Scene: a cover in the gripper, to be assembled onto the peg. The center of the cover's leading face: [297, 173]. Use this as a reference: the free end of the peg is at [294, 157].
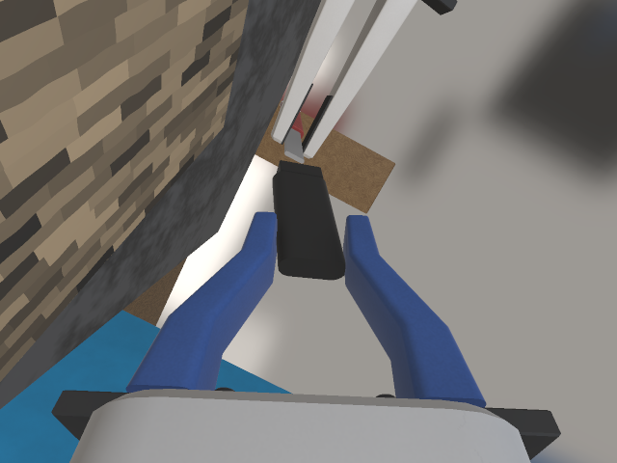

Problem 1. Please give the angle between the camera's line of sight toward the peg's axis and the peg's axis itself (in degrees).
21°

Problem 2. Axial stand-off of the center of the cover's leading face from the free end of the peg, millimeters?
25 mm

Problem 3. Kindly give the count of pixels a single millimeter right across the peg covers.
1.8

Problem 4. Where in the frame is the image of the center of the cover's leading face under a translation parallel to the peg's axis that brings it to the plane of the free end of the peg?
[296, 154]

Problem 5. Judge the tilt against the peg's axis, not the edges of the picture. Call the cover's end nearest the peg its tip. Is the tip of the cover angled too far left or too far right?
Too far left

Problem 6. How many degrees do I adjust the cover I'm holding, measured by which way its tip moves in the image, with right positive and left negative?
2°

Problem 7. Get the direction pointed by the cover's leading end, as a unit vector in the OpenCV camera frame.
[-0.11, -0.68, 0.72]

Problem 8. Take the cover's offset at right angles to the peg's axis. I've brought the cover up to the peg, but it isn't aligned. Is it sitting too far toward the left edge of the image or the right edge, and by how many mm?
The right edge, 1 mm

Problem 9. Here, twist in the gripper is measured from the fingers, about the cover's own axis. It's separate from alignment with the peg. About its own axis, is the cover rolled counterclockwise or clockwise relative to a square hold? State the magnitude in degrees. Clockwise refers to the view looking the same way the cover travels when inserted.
Clockwise, 14°

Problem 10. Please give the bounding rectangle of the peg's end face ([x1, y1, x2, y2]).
[283, 150, 304, 164]

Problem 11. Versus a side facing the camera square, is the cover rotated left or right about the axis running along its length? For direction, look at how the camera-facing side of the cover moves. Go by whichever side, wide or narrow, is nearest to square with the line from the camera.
Right

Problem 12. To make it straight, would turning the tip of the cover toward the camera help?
No

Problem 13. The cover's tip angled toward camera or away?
toward

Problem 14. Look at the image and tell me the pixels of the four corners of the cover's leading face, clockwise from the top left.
[279, 159], [321, 167], [314, 185], [274, 179]

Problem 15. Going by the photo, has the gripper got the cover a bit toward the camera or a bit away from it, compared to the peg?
A bit toward the camera, 1 mm.

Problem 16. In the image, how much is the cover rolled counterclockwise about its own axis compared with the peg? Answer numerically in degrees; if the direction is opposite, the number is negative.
+16

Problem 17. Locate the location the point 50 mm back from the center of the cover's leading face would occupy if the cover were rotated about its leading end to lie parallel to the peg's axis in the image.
[303, 225]
